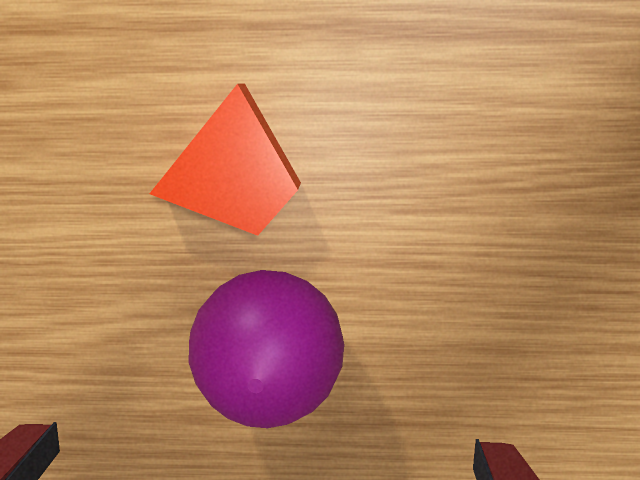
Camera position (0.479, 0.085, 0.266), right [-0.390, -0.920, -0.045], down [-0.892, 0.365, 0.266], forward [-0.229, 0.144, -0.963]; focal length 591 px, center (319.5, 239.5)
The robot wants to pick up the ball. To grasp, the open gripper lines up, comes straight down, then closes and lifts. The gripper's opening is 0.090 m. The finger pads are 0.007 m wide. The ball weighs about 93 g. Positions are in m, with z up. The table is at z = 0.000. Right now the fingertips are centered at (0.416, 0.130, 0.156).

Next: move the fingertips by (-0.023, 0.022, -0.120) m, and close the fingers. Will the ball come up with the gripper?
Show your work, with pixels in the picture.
Open fingertips: (171, 333) and (382, 340)
Their height above the table: 0.036 m
Way in: clear.
The fingers overlap it by 0.030 m from their tips.
Width at the pads: 0.065 m
Once gripped, the pads press on it about 15° from head-on.
Weight: about 93 g
Center of mass: (267, 347), 0.007 m horizontally from the middle of where it's gripped
The pads can hold that.
Answer: Yes.

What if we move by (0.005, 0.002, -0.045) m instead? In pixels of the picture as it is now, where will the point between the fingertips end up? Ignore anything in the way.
(272, 339)

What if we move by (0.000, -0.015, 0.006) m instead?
(328, 441)

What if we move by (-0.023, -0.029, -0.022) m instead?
(416, 431)

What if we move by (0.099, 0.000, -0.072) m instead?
(158, 24)

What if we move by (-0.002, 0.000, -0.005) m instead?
(270, 439)

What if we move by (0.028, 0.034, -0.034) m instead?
(122, 324)
